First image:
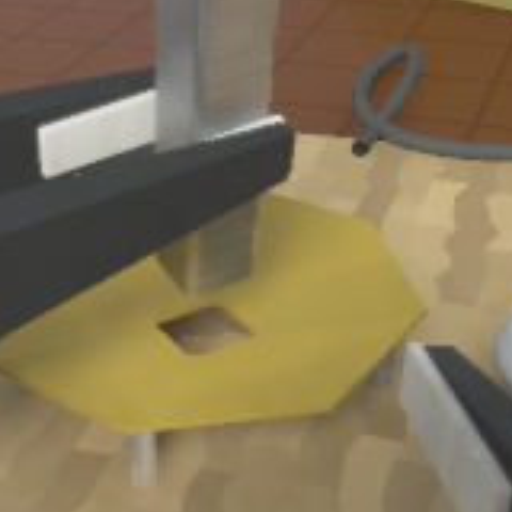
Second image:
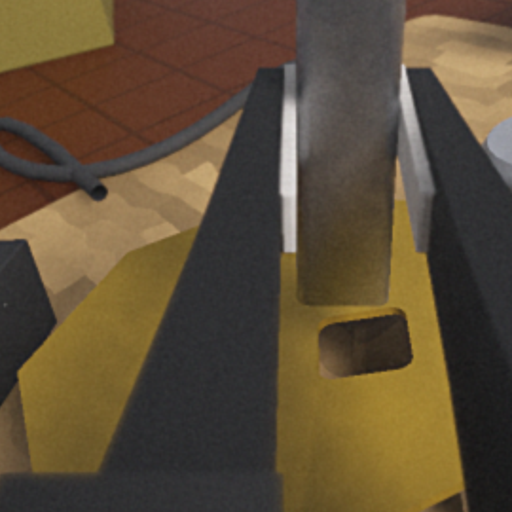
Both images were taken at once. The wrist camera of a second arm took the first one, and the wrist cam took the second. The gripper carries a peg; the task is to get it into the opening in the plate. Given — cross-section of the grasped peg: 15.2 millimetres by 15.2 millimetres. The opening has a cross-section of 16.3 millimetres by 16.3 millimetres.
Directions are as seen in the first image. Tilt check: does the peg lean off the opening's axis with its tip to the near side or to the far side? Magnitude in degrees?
Far side, 11 degrees

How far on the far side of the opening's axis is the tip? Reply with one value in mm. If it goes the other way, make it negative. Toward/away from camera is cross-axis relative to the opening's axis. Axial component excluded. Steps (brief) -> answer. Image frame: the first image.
The first image: tip at (203, 264), opening at (204, 326)
The second image: tip at (341, 275), opening at (363, 341)
Let g be the gap along the axis, d the offset away from the first image's camera, and s the offset to the right in the first image
s ≈ 0.0 mm
In the first image it looks 12.3 mm out along the axis: 0.83 g + 0.56 d = 12.3
In the second image it looks -1.4 mm across the axis (right is positive): -0.81 d + 0.58 s = -1.4
Solving: g = 13.7 mm, d = 1.7 mm
So: 1.7
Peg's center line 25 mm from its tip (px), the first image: (208, 159)
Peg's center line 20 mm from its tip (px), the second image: (344, 176)
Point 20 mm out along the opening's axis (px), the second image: (344, 246)
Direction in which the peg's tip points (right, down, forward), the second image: [0.00, 0.89, 0.45]
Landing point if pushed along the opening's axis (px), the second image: (354, 339)
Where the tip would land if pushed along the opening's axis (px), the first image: (204, 321)
